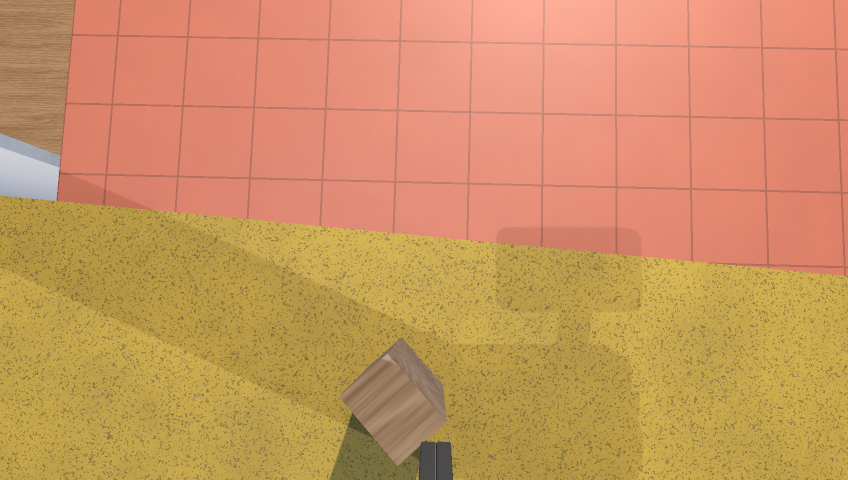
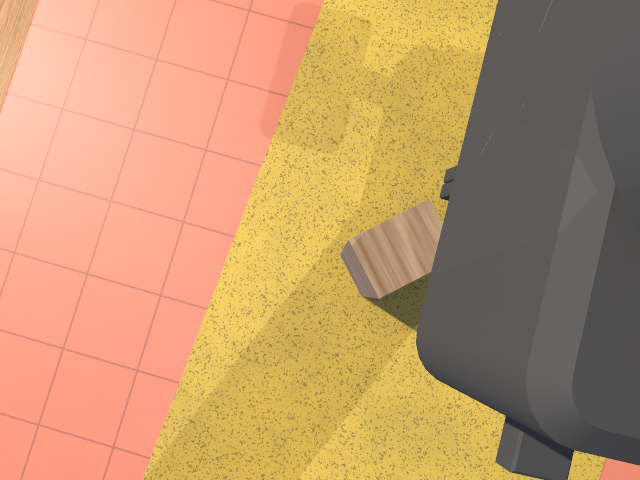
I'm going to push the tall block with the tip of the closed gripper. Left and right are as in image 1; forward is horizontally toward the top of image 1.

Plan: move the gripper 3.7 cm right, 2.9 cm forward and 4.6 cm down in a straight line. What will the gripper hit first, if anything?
Nothing
